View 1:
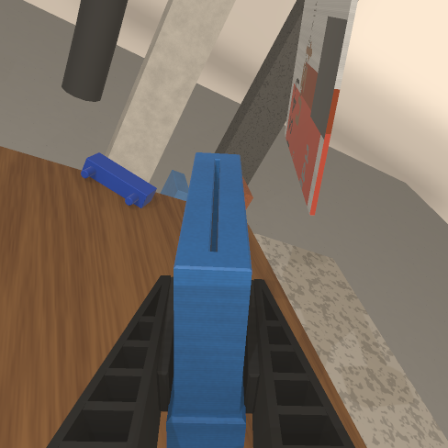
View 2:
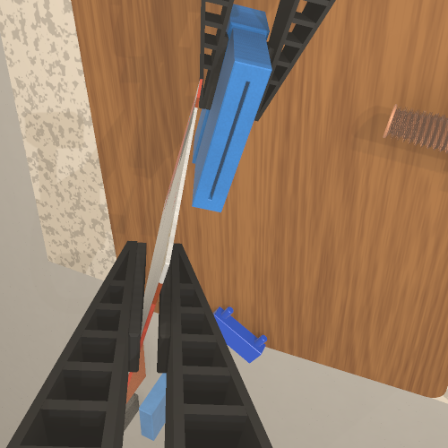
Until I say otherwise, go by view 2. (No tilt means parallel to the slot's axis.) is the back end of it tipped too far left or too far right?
left
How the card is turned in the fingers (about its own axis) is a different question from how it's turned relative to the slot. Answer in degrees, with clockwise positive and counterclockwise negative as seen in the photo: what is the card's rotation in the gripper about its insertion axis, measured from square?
+9°
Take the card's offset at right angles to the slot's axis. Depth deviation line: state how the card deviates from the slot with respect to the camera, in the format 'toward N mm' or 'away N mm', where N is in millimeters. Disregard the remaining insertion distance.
toward 4.4 mm
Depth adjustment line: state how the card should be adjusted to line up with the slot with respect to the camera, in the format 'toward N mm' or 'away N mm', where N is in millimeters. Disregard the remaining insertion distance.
away 4.4 mm
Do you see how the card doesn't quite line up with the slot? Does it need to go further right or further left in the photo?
It needs to go further right.
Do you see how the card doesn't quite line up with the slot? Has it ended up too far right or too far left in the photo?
It's ended up too far left.
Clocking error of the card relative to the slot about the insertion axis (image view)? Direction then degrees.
CW 2 deg
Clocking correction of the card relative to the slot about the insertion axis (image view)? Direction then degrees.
CCW 2 deg
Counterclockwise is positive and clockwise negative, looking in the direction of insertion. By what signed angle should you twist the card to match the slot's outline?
+2°
